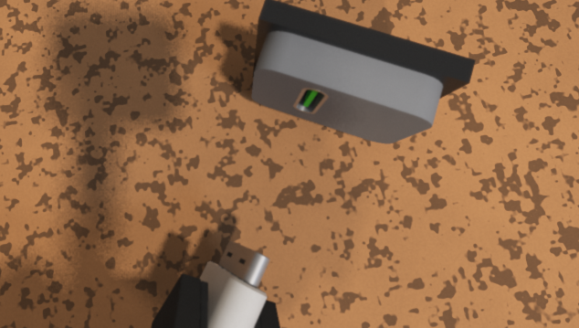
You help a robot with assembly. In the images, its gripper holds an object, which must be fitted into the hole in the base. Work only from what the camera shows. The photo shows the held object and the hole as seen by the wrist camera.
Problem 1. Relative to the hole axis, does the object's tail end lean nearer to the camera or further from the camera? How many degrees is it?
7° nearer
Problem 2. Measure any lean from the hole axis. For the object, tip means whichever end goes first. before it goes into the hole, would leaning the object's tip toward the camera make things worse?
no
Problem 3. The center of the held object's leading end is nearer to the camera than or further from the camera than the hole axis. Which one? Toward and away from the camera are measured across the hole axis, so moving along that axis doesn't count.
further
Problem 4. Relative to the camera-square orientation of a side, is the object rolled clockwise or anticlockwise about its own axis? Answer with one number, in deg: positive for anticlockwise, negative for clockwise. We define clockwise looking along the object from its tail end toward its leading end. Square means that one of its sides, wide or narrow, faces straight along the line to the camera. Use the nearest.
-22
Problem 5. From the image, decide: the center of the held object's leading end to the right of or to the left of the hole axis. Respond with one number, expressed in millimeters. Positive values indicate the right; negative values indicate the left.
-3
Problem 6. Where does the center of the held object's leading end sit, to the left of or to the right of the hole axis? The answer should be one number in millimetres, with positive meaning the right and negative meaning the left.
-3
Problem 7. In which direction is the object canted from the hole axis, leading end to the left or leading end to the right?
right
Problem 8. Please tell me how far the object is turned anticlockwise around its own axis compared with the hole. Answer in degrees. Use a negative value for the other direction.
-19
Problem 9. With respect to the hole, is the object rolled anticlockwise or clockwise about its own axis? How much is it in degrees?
19° clockwise
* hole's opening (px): [309, 101]
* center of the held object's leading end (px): [248, 248]
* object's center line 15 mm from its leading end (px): [222, 304]
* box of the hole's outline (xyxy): [295, 88, 326, 113]
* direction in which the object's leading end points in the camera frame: [0.45, -0.85, 0.26]
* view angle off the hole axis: 75°
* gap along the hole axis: 41 mm
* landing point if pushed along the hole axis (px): [295, 104]
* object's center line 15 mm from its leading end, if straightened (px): [229, 306]
